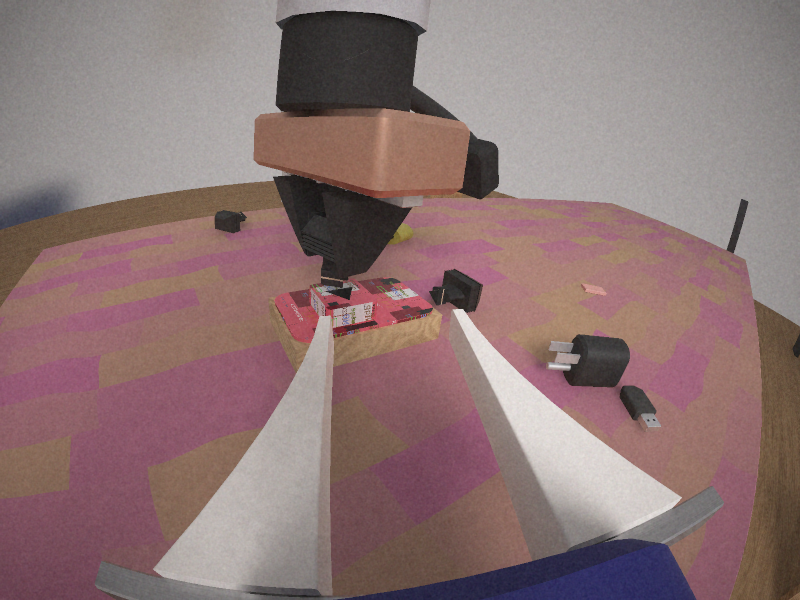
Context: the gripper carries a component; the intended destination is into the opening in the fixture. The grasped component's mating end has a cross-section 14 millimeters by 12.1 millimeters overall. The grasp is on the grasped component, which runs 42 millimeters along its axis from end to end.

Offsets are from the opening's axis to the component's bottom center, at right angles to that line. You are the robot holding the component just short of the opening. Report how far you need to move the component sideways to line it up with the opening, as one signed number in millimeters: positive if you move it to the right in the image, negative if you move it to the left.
+5.2 mm
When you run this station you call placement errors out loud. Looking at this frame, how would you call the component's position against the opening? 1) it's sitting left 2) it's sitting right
1
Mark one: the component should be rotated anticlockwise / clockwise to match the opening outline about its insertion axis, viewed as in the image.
clockwise
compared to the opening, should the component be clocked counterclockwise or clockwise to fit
clockwise
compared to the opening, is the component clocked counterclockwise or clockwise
counterclockwise
